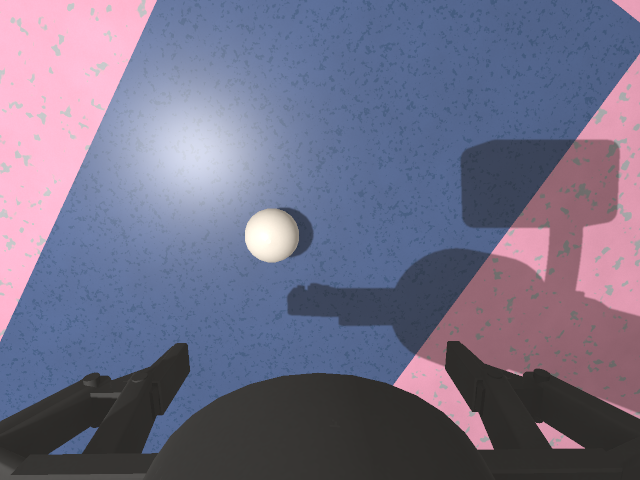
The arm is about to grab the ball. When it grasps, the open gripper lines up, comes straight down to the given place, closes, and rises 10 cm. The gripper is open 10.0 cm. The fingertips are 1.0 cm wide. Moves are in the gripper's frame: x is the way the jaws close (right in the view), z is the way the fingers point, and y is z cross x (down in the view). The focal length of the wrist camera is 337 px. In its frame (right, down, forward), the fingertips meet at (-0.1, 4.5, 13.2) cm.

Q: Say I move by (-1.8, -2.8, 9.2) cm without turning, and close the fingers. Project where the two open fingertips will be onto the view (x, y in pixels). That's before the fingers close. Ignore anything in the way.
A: (210, 238) and (367, 237)

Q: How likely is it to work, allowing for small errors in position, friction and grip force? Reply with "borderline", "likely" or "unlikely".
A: borderline

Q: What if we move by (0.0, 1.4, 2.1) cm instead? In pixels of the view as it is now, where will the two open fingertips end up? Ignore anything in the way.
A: (209, 358) and (426, 356)

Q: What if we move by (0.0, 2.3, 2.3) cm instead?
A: (211, 375) and (424, 373)

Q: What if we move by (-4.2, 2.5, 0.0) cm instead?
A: (90, 414) and (338, 411)

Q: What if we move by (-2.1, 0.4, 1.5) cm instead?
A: (155, 347) and (384, 345)
